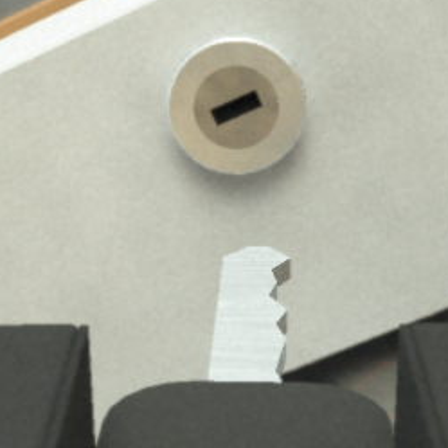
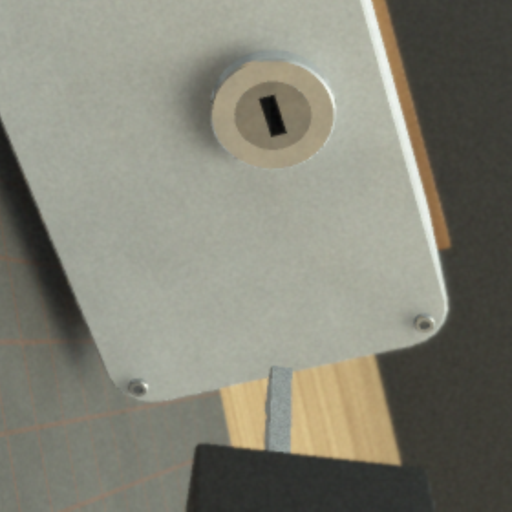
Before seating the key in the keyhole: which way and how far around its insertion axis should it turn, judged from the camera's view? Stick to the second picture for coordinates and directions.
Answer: counterclockwise 24°
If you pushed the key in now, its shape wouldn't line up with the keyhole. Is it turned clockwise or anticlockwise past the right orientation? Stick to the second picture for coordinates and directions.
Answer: It's turned clockwise past it.
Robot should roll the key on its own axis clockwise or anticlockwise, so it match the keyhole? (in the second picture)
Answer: anticlockwise
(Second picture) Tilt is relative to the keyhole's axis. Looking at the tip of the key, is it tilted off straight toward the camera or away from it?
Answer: Away
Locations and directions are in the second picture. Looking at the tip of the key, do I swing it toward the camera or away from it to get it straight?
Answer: Toward
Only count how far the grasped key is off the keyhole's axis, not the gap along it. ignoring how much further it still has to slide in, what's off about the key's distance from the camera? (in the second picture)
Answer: it's too far
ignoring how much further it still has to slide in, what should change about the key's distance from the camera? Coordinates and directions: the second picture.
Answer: make it closer
